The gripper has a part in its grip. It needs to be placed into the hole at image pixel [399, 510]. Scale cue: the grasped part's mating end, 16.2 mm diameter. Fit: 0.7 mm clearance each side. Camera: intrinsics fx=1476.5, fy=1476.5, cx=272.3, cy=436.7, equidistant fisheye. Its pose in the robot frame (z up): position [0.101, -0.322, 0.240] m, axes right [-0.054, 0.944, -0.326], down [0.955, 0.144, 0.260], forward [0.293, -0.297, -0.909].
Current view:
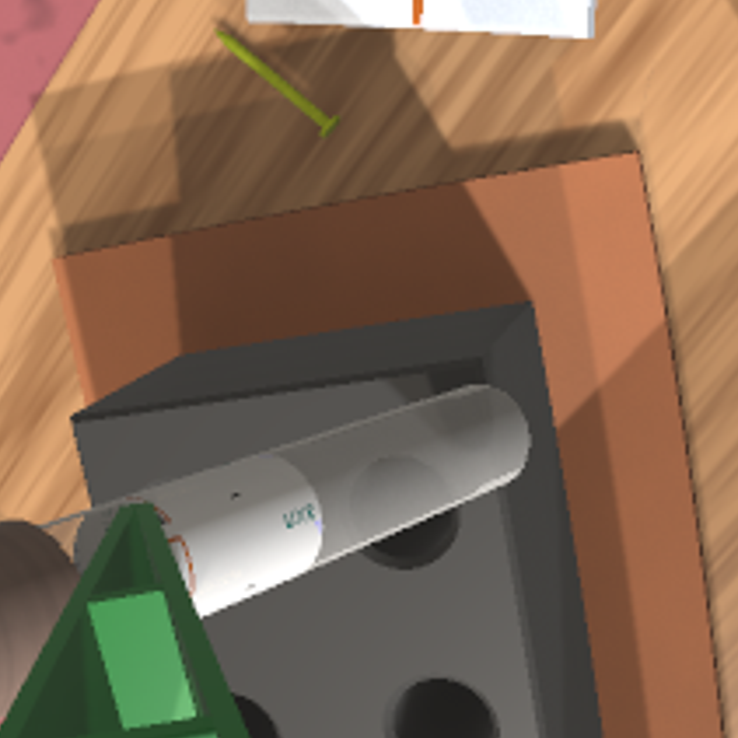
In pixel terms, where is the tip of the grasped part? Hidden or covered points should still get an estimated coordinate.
(487, 434)

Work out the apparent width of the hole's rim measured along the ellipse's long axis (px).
108

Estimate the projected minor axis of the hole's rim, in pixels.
99

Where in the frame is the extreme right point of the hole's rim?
(451, 515)

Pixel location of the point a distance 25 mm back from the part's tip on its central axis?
(398, 468)

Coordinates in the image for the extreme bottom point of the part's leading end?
(484, 479)

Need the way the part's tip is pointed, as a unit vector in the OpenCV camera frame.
[0.62, -0.20, 0.76]

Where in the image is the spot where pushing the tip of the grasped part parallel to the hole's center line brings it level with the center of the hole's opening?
(491, 428)

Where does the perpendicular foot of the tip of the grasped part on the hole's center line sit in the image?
(393, 517)

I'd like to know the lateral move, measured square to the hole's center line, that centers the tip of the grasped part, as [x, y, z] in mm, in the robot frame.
[16.1, -13.9, 0.0]

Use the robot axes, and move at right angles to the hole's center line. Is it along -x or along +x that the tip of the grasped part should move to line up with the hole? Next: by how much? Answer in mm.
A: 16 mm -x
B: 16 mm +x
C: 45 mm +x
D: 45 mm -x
B

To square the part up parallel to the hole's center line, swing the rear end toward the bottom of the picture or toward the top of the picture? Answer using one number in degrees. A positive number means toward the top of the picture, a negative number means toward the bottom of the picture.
-1

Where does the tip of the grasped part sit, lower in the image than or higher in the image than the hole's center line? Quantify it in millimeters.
15 mm higher

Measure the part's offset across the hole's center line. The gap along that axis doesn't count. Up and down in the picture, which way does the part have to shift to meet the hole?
Down

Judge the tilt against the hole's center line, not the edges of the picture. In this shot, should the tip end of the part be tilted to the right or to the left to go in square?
It should be tilted to the left.

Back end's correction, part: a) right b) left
a

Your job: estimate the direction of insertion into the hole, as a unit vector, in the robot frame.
[0.00, 0.00, -1.00]

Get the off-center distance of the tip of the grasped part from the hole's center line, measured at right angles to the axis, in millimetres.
21
